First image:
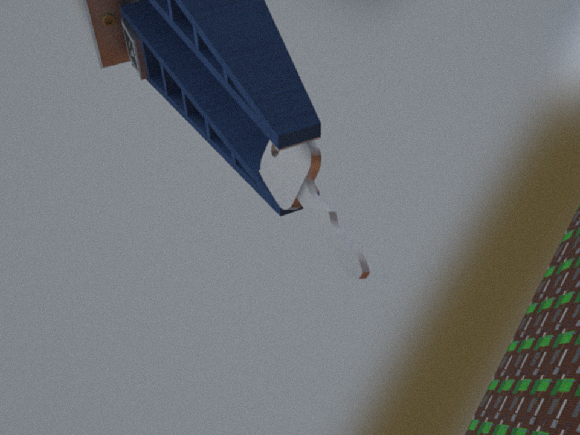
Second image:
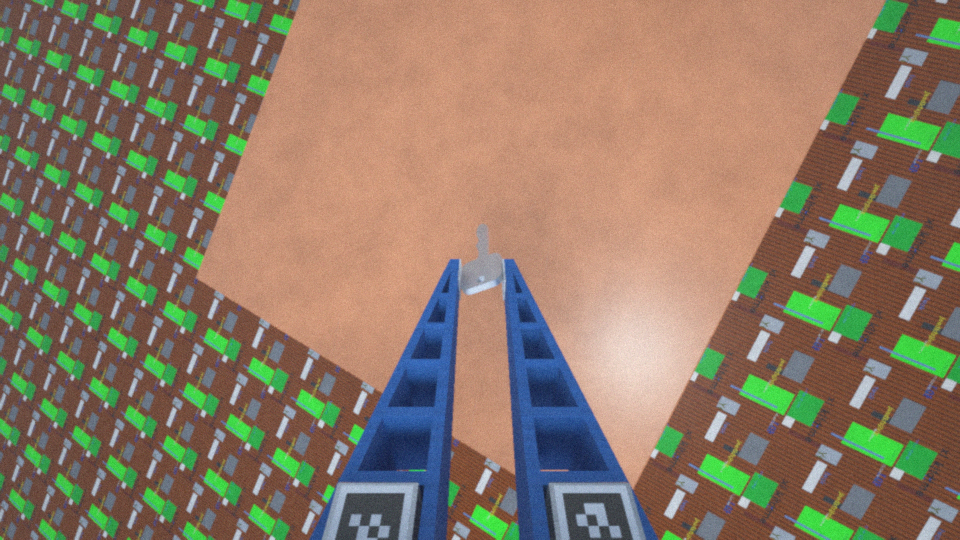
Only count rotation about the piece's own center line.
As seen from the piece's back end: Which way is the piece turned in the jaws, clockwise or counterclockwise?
Counterclockwise

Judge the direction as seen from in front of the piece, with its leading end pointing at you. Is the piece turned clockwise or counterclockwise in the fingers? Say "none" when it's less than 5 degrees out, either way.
Clockwise

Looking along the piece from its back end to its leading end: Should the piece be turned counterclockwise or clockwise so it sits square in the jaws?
Clockwise
